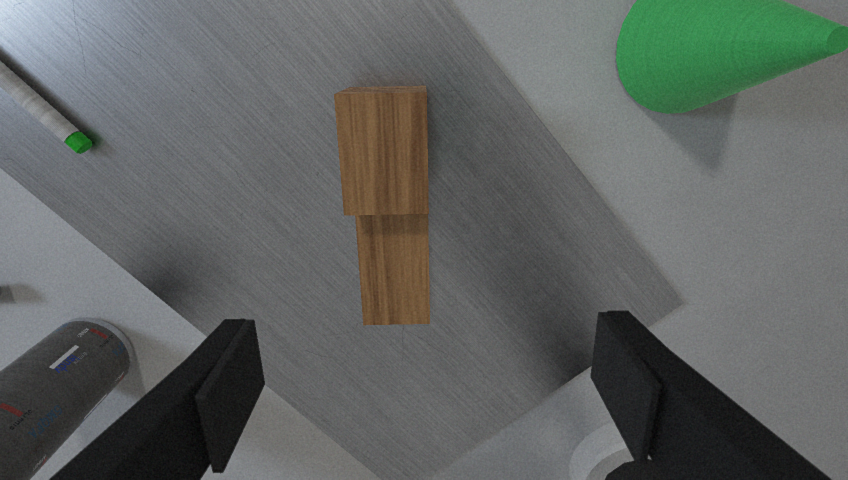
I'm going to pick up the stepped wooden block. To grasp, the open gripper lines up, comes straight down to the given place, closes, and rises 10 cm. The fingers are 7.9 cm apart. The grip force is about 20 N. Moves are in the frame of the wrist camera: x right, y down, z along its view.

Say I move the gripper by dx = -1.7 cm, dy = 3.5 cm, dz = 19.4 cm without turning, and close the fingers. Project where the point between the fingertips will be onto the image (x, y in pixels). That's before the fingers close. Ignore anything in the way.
(397, 335)

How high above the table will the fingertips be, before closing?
1.9 cm

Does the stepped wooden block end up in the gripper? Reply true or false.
false
